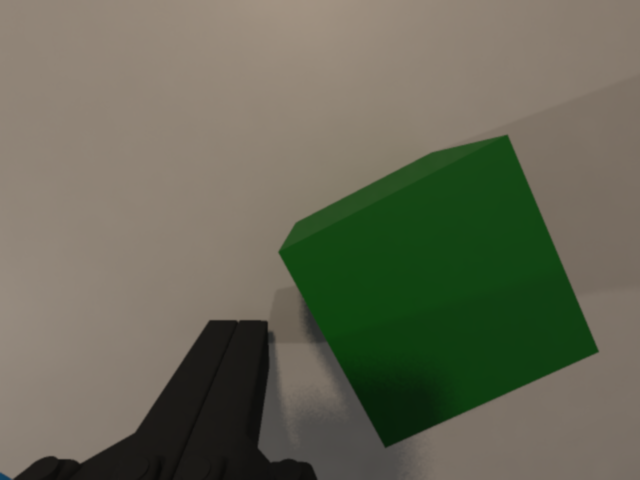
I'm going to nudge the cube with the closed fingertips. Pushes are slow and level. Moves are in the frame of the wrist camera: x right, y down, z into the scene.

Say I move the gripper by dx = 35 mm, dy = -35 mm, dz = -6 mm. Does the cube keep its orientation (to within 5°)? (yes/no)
no

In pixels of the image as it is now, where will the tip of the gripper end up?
(352, 231)
